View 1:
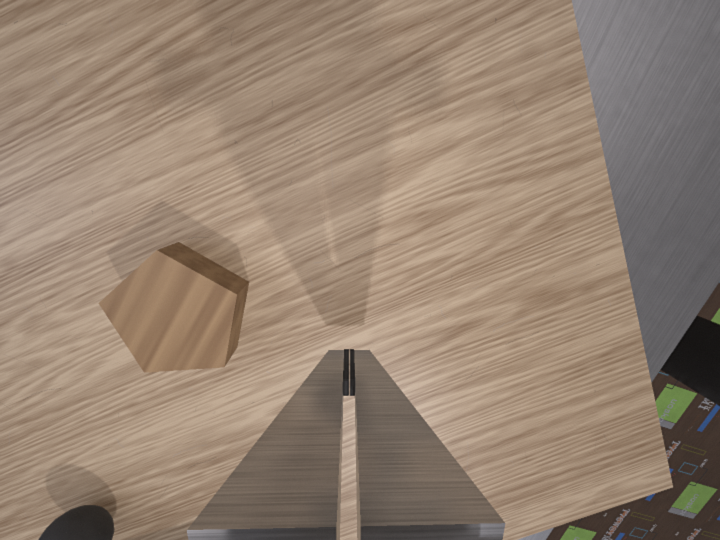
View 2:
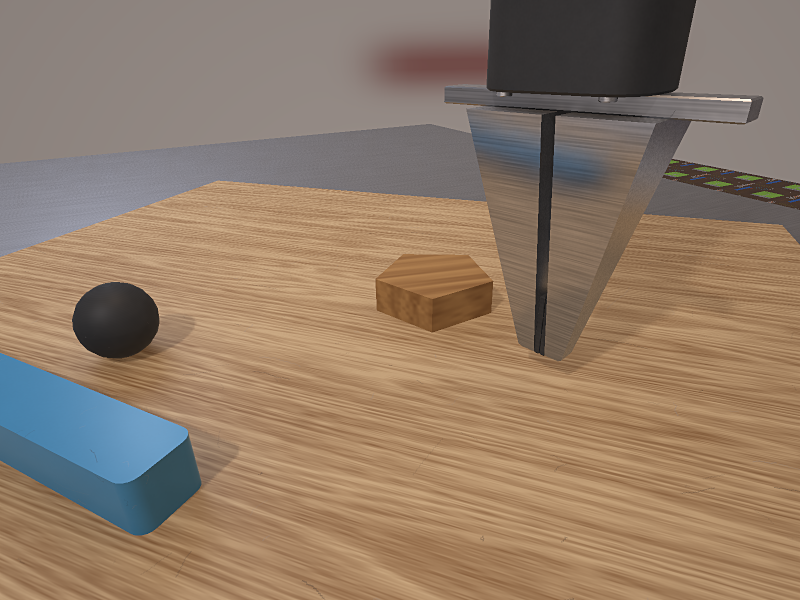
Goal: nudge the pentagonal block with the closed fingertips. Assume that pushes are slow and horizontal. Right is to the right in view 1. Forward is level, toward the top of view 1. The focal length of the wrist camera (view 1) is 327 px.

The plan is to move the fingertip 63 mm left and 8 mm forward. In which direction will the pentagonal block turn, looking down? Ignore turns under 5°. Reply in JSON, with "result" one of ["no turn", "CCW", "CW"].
{"result": "CW"}

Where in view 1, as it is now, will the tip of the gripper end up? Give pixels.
[213, 342]

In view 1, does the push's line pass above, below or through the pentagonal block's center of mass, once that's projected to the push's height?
Below it

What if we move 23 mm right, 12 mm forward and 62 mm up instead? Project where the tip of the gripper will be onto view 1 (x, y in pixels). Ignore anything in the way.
[430, 429]

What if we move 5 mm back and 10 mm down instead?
[349, 353]

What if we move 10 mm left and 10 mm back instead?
[329, 374]

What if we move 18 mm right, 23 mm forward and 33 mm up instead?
[398, 346]

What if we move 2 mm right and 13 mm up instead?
[352, 371]

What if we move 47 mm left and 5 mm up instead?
[245, 363]
